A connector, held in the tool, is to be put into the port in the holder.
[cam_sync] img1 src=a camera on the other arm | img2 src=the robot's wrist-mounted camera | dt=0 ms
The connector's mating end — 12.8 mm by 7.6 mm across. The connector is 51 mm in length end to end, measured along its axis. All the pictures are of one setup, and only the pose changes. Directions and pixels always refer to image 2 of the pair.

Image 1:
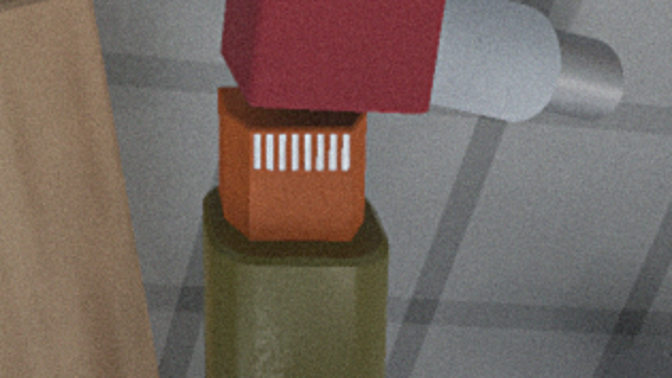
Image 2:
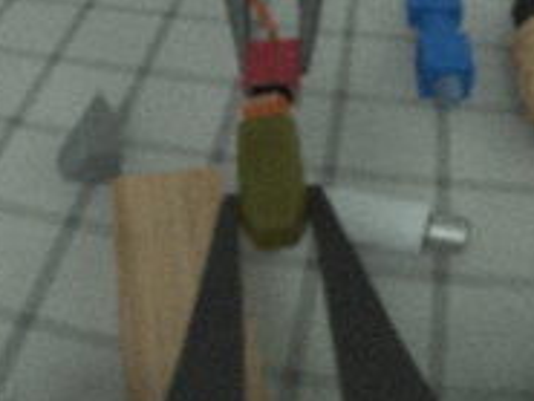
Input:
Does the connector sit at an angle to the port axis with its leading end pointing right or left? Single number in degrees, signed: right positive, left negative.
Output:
-7

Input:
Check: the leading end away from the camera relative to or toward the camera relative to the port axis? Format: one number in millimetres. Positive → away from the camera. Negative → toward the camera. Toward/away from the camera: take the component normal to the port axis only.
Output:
1
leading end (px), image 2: [265, 105]

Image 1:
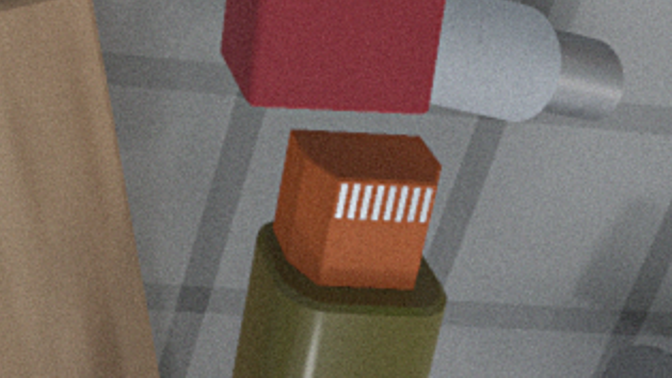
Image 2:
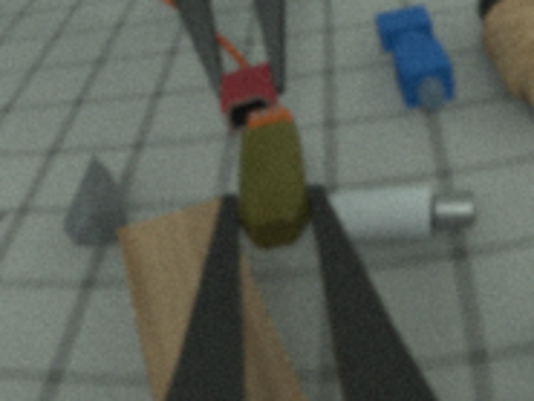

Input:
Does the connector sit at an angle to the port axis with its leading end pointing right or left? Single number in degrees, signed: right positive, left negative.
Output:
0

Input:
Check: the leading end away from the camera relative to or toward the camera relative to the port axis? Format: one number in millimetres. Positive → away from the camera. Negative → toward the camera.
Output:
-1
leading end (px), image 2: [269, 119]

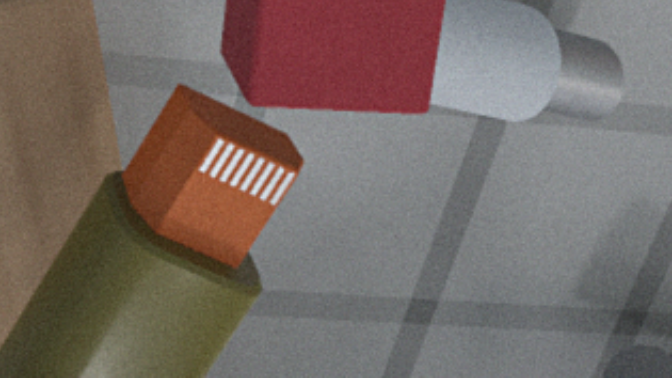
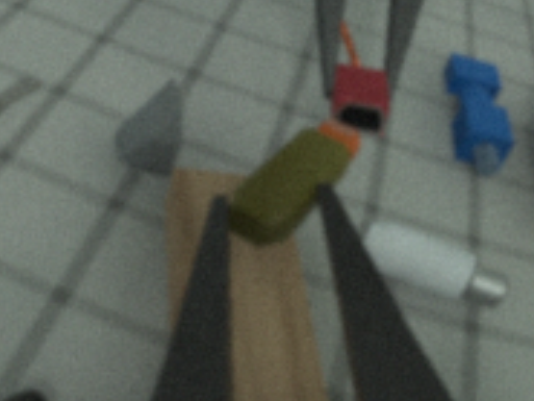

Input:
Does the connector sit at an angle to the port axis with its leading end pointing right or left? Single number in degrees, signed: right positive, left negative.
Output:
24

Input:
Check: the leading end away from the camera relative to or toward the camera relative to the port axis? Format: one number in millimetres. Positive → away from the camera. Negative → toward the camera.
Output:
1
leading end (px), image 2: [340, 134]

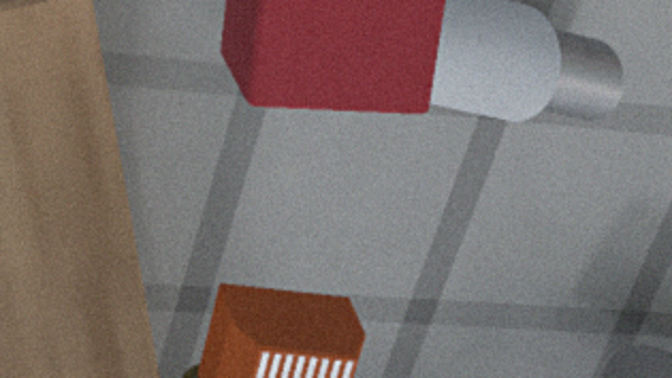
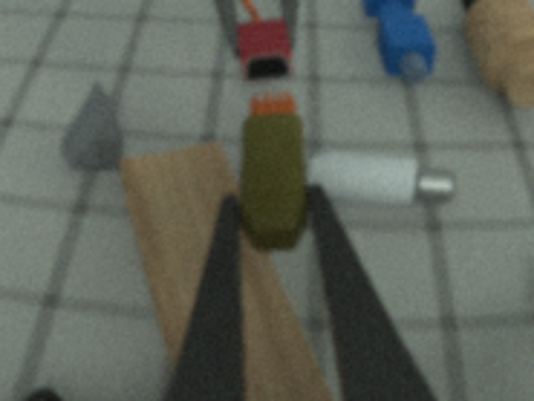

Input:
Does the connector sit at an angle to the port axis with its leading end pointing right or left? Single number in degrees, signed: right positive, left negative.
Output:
5

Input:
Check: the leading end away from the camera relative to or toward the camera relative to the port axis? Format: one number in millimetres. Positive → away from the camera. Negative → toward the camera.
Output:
-2
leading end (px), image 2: [272, 102]

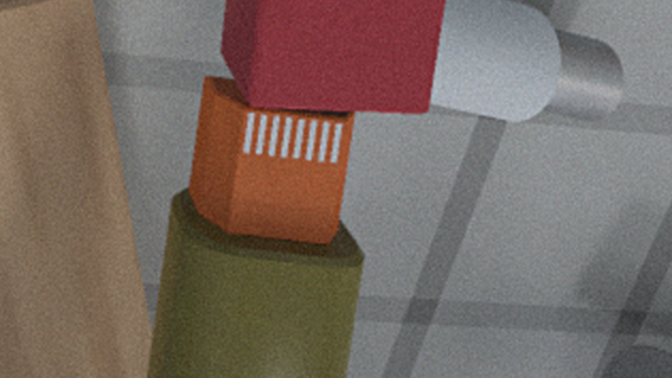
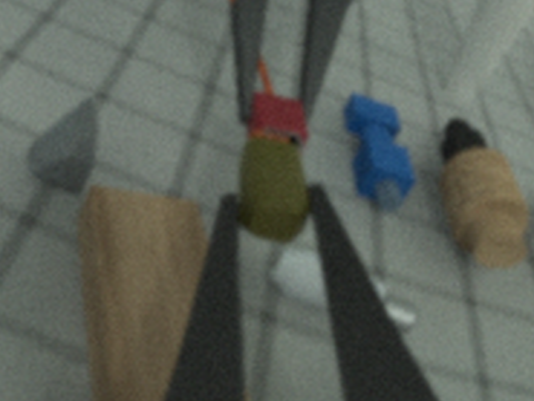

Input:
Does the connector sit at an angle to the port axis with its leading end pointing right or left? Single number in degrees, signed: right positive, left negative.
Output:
1

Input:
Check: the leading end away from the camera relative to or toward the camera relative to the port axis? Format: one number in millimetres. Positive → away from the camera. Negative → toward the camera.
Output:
-1
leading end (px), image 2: [268, 143]

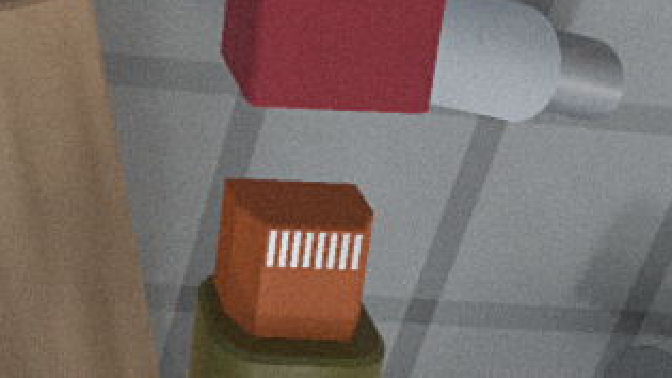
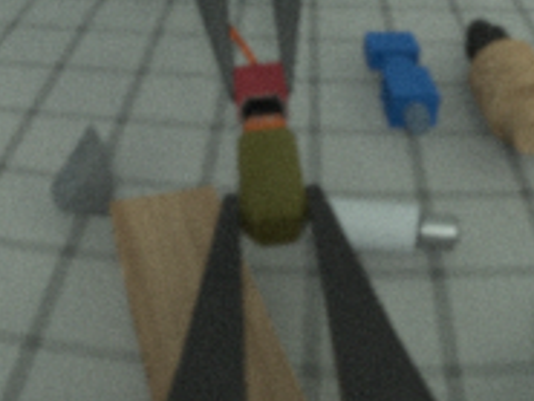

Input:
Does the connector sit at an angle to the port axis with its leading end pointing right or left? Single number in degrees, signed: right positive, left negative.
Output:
0

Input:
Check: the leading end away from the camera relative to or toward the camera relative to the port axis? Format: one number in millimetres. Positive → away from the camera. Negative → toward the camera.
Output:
0
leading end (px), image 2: [264, 127]
